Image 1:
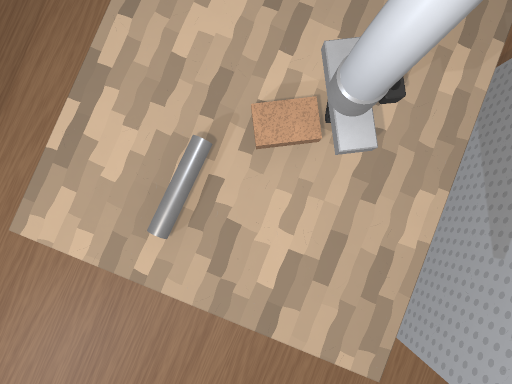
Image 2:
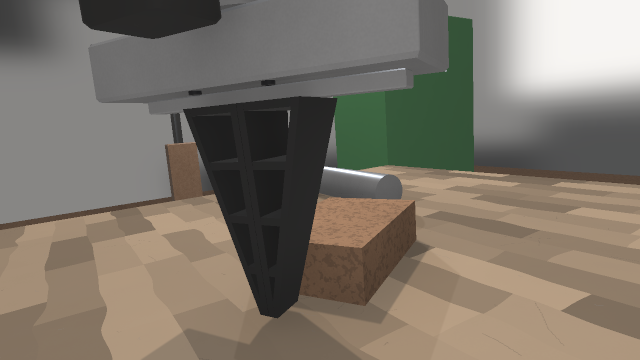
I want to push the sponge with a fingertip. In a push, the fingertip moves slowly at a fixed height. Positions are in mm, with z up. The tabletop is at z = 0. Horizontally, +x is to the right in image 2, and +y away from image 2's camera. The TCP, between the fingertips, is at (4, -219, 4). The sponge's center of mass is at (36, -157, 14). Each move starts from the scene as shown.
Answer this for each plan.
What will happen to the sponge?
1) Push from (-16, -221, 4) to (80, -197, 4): It slides, and turns counterclockwise by about 35° (seen from above).
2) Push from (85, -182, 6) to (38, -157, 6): It slides along with almost no turn.
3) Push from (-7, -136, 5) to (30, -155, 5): It slides along with almost no turn.
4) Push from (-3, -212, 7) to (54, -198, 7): It slides, and turns counterclockwise by about 25° (seen from above).
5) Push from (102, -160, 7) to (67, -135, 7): It slides, and turns counterclockwise by about 20° (seen from above).
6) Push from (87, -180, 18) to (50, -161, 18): It slides along with almost no turn.
